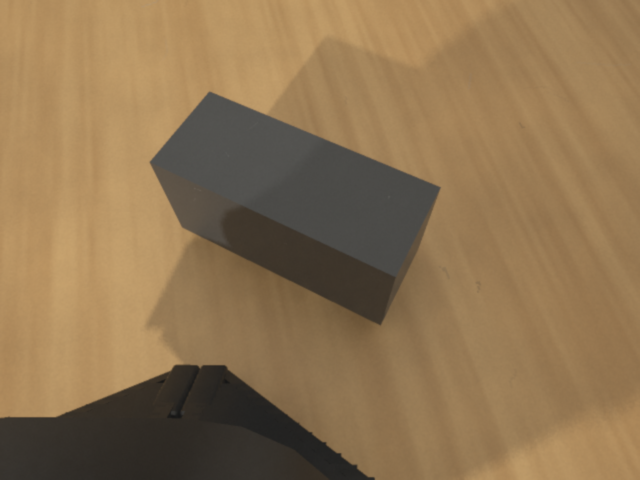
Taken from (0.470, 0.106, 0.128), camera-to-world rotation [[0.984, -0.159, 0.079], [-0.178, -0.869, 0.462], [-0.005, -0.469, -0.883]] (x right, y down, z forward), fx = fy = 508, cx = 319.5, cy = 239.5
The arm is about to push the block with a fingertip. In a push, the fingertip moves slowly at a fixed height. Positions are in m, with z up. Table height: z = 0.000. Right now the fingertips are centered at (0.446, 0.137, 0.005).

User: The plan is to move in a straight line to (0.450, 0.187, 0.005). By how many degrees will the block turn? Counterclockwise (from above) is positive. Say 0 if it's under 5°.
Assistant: -11

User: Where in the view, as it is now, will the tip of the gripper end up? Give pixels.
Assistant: (203, 203)

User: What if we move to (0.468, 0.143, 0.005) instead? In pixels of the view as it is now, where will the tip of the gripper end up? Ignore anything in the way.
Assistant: (289, 340)
